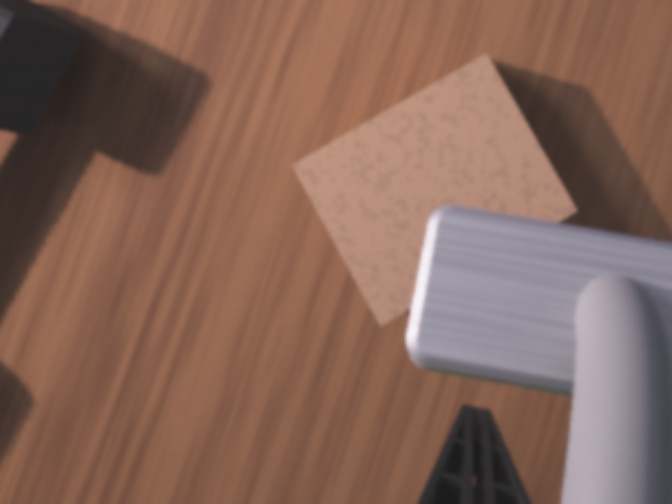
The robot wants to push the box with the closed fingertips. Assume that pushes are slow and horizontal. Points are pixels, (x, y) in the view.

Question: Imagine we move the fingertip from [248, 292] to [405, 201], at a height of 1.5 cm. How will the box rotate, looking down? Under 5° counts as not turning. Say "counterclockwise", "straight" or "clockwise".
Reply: straight
